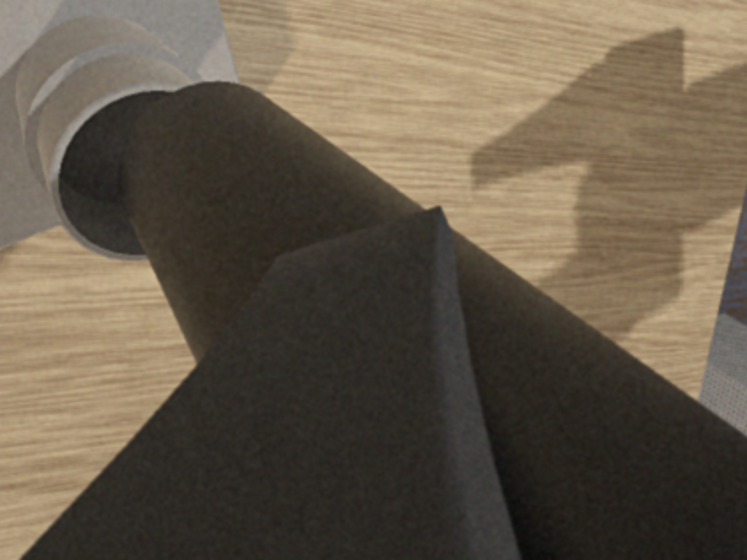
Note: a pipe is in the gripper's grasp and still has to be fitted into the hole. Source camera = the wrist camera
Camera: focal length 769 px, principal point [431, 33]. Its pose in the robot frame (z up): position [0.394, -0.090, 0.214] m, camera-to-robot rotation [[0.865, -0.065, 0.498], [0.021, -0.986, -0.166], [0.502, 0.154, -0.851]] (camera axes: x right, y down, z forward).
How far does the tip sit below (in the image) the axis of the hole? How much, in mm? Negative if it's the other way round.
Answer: -3.4
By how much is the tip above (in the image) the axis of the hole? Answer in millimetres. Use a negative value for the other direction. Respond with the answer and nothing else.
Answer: +3.4
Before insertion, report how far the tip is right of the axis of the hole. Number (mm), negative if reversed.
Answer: +6.6
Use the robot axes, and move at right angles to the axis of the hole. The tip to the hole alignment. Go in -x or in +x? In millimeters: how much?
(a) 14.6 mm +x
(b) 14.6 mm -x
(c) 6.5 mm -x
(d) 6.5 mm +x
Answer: c
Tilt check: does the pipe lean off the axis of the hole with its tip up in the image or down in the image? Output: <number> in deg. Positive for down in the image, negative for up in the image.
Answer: 0
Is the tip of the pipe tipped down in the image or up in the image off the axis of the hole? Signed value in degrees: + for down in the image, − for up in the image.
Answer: 0
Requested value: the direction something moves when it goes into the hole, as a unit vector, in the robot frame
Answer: [0.00, 0.00, -1.00]
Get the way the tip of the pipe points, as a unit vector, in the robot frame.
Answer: [0.00, 0.00, -1.00]
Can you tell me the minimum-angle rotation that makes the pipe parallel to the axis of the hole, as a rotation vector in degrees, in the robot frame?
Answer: [0, 0, 0]
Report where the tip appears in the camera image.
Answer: [211, 166]
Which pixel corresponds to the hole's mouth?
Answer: [152, 173]
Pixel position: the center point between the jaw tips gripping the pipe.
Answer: [431, 370]
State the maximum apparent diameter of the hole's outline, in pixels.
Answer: 183
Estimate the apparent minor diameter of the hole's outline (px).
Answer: 158
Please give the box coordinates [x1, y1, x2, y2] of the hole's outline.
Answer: [58, 90, 235, 254]
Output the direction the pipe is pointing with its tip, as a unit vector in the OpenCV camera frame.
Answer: [-0.50, -0.15, 0.85]
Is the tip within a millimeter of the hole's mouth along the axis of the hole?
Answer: No
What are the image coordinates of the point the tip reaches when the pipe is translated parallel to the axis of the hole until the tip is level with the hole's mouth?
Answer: [193, 146]
